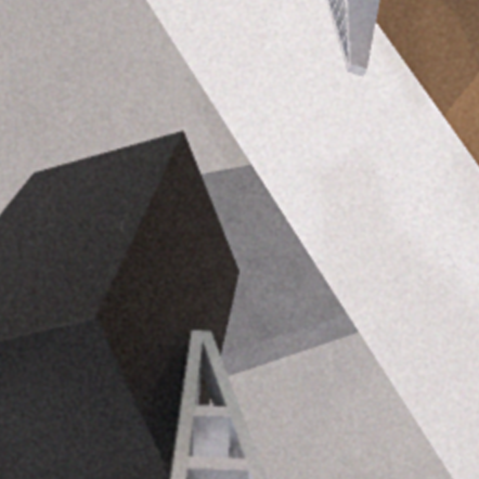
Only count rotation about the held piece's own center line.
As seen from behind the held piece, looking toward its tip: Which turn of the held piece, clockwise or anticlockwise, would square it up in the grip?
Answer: clockwise
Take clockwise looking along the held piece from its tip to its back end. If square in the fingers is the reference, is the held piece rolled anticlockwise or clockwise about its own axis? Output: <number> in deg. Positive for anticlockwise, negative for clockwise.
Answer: -21
